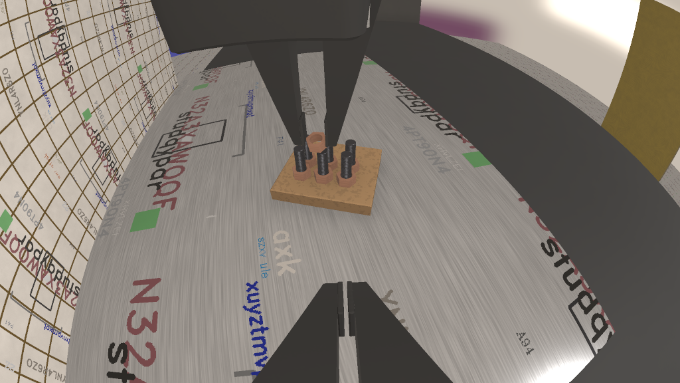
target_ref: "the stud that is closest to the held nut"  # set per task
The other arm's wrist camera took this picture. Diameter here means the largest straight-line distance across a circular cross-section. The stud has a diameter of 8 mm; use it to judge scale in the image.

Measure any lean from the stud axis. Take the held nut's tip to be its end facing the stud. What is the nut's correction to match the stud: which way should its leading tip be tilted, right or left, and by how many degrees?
Left, 8 degrees
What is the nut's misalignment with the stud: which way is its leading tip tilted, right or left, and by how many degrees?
Right, 8 degrees
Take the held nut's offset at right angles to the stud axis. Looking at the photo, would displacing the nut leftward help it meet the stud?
No
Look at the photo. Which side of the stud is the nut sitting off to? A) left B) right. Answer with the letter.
A
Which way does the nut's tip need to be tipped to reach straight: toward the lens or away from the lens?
Toward the lens, by 13°.
